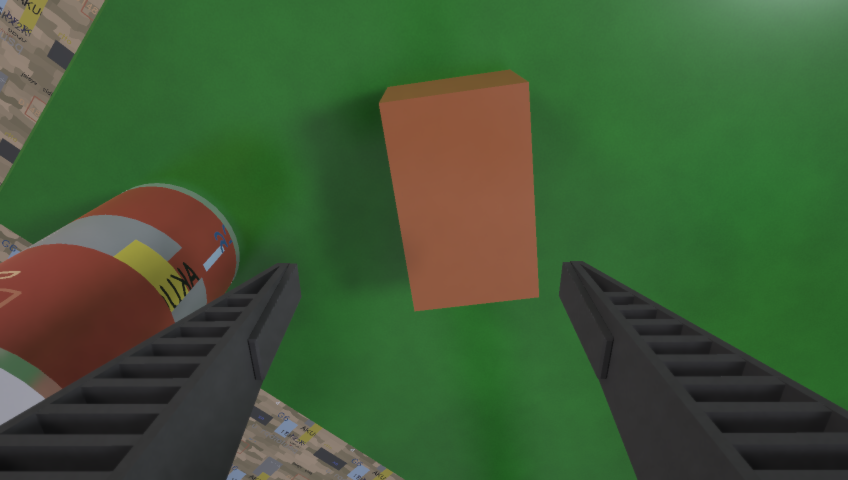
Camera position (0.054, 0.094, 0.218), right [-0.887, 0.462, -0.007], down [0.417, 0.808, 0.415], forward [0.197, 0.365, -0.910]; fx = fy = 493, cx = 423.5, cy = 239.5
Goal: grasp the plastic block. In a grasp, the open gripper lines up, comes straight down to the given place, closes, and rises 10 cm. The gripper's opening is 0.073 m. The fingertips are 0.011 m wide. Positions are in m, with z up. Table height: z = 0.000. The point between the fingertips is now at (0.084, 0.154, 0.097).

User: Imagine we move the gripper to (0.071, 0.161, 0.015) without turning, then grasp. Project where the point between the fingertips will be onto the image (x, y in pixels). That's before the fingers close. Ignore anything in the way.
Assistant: (464, 186)

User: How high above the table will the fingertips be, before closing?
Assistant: 0.015 m

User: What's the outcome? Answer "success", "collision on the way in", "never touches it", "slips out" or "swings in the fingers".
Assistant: success
